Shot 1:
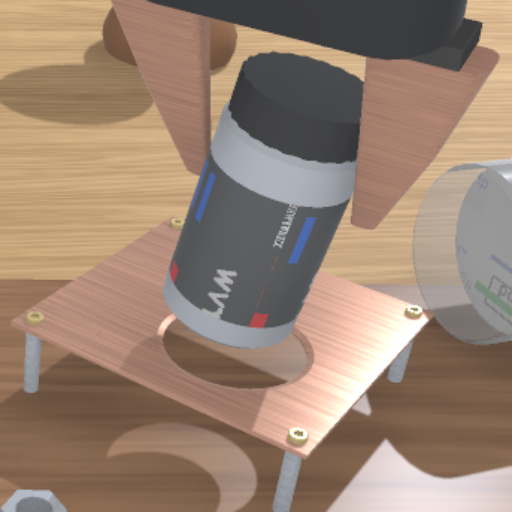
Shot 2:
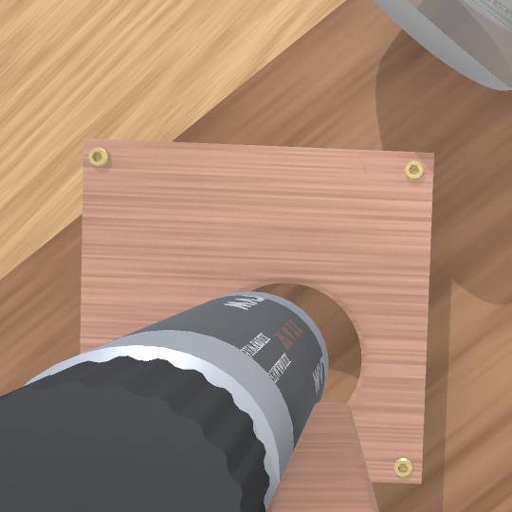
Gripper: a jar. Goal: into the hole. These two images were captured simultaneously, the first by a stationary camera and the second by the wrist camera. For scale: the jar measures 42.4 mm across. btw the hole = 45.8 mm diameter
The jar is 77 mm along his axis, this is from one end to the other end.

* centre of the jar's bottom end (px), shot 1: [226, 309]
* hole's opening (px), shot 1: [235, 344]
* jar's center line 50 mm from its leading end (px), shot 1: [279, 172]
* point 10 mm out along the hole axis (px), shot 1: [240, 317]
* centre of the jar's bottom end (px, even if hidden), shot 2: [250, 366]
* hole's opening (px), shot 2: [285, 358]
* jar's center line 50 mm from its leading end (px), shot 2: [171, 445]
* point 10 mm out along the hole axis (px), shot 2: [271, 369]
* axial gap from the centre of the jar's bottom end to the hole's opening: 10.6 mm
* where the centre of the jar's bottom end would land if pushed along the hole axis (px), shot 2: [267, 355]
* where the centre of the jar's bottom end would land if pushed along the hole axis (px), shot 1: [221, 337]

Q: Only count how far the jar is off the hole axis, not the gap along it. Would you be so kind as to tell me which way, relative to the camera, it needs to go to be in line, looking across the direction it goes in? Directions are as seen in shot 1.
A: Toward the camera

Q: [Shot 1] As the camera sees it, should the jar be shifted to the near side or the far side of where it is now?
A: the near side

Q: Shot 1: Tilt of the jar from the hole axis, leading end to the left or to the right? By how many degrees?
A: left, 9°

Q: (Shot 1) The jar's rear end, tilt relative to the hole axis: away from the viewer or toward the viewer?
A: toward
